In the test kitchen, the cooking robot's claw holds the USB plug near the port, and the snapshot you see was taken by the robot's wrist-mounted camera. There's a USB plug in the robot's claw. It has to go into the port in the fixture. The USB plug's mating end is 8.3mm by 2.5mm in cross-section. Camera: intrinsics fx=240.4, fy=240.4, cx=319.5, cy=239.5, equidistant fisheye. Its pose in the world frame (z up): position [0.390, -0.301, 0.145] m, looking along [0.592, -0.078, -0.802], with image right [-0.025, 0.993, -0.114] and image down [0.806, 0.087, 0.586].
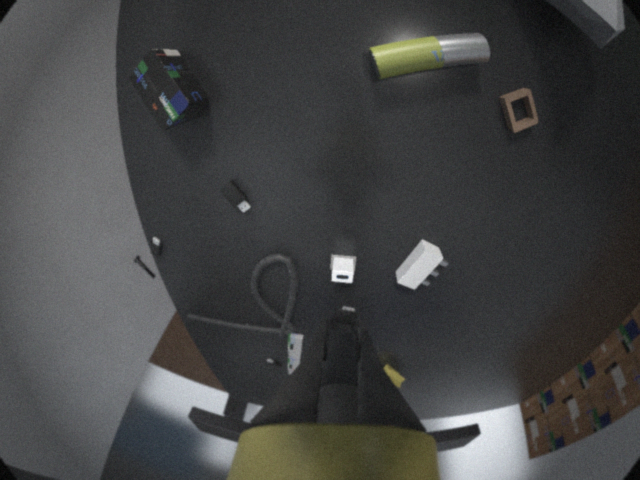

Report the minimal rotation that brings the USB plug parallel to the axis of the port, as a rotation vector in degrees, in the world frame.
[-12, 13, -2]

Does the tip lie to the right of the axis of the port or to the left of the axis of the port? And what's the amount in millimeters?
right, 5.1 mm

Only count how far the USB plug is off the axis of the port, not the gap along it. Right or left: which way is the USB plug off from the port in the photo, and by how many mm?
Right, 5.1 mm

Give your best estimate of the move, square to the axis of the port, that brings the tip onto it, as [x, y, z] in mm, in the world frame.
[-5.3, -5.5, -1.1]

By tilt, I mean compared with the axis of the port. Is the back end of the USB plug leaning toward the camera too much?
Yes

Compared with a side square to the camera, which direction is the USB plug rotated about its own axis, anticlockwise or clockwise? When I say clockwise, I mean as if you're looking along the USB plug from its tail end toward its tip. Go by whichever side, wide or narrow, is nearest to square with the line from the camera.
anticlockwise

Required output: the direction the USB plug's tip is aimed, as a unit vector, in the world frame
[0.41, 0.21, -0.89]

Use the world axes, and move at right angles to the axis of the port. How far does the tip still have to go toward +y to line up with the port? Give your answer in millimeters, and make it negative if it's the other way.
-5.5

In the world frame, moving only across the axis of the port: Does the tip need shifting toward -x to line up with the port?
yes

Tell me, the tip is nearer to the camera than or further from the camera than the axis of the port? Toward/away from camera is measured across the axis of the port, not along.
further

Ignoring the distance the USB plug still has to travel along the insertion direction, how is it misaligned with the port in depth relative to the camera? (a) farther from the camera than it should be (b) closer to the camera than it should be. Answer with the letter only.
a

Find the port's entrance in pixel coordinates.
x=342, y=277

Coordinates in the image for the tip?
x=348, y=308

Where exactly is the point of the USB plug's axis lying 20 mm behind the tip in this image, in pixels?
x=341, y=323

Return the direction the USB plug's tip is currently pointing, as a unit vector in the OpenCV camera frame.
[0.30, -0.17, 0.94]

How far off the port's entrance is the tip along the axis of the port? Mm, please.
28.4 mm

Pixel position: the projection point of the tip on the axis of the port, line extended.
x=341, y=301

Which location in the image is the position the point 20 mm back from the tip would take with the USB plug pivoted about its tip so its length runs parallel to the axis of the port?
x=348, y=331

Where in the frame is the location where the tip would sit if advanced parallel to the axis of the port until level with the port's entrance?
x=349, y=283

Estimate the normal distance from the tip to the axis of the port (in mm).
7.7 mm
